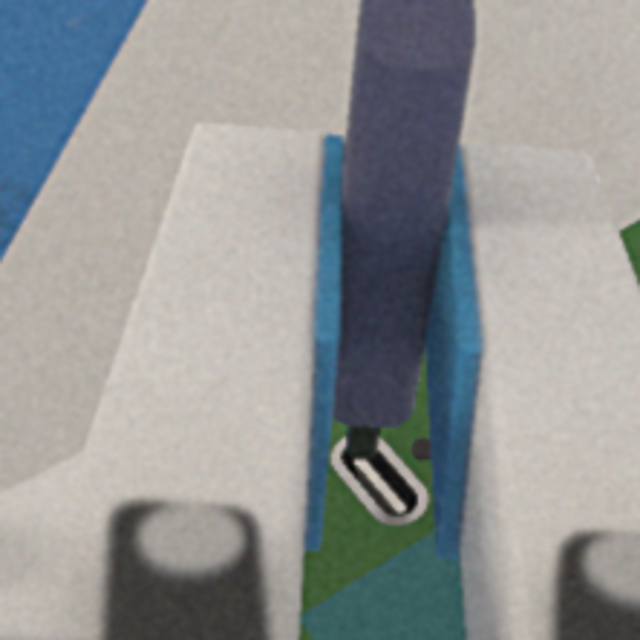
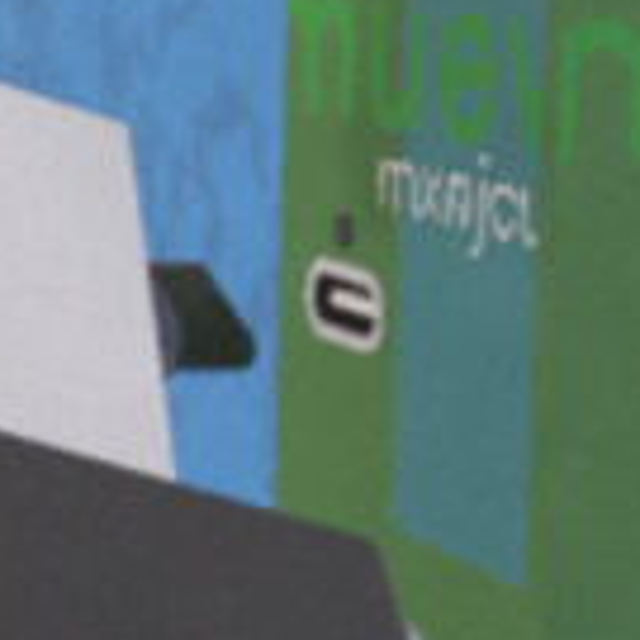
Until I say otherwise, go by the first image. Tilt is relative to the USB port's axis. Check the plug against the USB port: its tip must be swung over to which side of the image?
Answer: Right

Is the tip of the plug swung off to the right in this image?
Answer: No.

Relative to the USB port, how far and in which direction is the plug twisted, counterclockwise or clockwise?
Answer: It's twisted 35° clockwise.

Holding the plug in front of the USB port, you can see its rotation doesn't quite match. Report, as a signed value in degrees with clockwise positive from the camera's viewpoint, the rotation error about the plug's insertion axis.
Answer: +35 degrees

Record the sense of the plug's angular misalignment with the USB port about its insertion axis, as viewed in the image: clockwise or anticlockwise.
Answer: clockwise

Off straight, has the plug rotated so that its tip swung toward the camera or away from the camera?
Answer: Away from the camera

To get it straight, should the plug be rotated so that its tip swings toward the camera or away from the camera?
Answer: Toward the camera

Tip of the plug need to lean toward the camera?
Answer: Yes
